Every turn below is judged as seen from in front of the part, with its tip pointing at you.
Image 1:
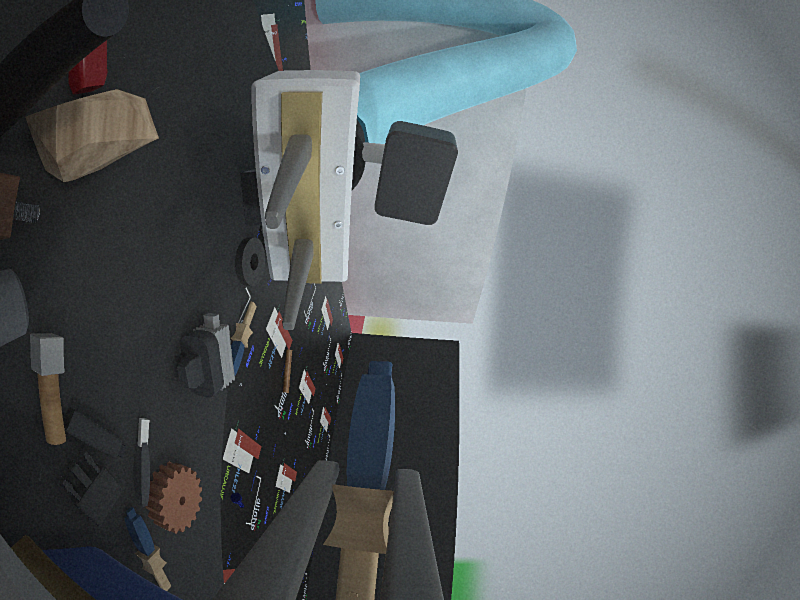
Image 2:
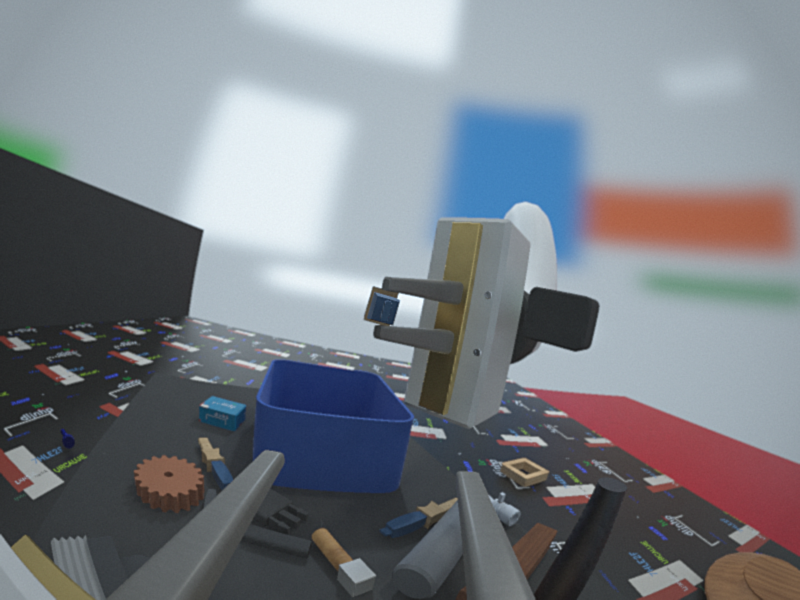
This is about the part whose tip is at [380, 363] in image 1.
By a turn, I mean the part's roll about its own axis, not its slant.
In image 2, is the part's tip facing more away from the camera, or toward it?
Toward
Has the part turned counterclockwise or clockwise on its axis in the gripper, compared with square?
Clockwise
